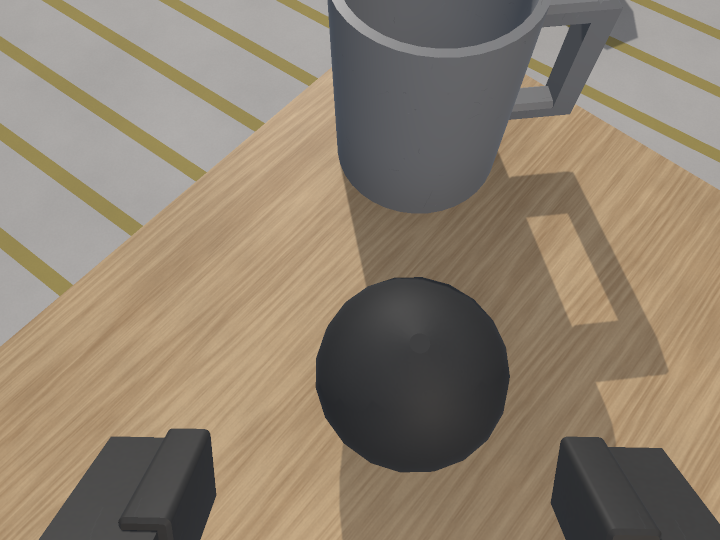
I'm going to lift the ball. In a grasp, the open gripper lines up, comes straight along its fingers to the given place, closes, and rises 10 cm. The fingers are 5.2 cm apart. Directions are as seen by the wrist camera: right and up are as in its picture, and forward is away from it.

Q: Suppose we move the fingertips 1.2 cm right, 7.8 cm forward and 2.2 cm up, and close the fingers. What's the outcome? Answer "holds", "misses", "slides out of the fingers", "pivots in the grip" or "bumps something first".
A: slides out of the fingers

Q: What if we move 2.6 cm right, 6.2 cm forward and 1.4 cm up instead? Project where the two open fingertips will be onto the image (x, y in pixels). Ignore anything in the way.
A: [372, 329] and [570, 333]

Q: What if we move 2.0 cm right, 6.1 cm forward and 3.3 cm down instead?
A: [351, 509] and [550, 514]

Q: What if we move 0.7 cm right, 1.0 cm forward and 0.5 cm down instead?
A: [267, 471] and [573, 477]

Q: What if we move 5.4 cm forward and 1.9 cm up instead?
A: [270, 314] and [479, 317]
